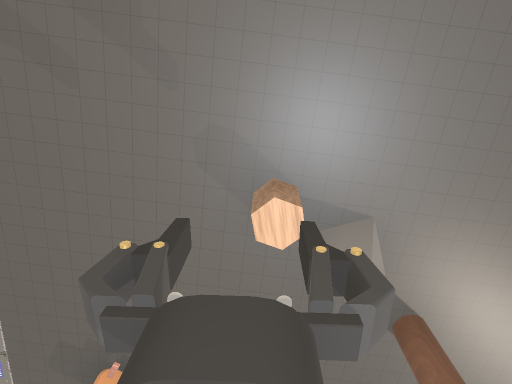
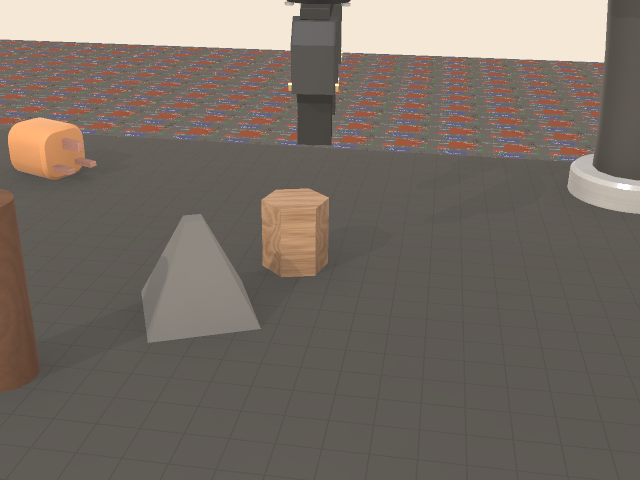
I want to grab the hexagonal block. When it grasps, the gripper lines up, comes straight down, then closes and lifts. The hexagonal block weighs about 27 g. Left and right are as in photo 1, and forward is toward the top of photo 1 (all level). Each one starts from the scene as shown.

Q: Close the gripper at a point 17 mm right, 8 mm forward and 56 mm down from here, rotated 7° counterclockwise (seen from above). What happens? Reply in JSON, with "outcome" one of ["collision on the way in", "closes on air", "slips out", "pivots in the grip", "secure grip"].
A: {"outcome": "slips out"}

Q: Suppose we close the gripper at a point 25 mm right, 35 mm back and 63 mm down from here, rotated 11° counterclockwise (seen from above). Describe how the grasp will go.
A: It slips out as the fingers close.

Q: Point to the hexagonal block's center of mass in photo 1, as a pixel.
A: (277, 211)

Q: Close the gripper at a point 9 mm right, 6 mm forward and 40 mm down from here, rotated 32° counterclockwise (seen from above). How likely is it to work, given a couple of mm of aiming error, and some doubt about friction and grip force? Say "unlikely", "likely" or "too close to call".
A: too close to call

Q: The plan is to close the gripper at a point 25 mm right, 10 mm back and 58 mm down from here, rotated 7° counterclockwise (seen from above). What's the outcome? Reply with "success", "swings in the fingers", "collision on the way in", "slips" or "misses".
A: success

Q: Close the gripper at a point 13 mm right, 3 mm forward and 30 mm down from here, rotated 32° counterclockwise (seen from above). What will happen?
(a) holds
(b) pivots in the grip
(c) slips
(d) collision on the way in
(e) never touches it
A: e

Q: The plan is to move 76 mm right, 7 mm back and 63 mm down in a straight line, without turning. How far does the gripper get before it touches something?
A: About 61 mm

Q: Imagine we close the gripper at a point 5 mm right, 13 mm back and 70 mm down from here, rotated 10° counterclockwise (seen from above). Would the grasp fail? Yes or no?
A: Yes

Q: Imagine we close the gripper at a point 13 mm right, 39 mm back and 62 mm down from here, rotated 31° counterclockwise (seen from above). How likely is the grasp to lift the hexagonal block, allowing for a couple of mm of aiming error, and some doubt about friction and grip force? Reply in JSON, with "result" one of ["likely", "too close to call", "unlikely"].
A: {"result": "unlikely"}

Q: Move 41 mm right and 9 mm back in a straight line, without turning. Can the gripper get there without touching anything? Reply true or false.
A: true
